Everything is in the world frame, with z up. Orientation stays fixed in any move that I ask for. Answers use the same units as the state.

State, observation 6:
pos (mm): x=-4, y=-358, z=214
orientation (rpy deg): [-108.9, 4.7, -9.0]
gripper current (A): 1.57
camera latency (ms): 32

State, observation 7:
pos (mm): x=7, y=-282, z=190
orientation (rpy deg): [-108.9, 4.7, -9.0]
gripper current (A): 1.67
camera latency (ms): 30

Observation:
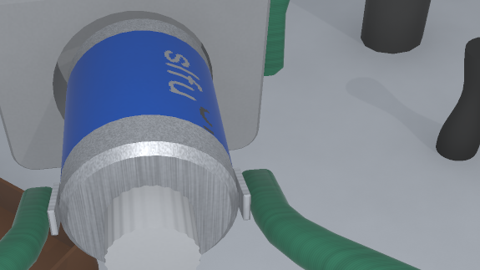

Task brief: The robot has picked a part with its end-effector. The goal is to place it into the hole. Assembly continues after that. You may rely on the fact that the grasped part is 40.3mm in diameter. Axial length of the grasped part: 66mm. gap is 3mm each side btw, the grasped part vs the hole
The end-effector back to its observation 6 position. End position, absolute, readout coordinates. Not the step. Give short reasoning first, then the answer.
Now at x=7, y=-282, z=190
Move by x=-11, y=-76, z=24
x: 7 - 11 = -4
y: -282 - 76 = -358
z: 190 + 24 = 214
Answer: x=-4, y=-358, z=214
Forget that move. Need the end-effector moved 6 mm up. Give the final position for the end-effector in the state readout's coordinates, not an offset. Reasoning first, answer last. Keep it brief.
Now at x=7, y=-282, z=190
Move by x=0, y=0, z=6
x: 7 + 0 = 7
y: -282 + 0 = -282
z: 190 + 6 = 196
Answer: x=7, y=-282, z=196
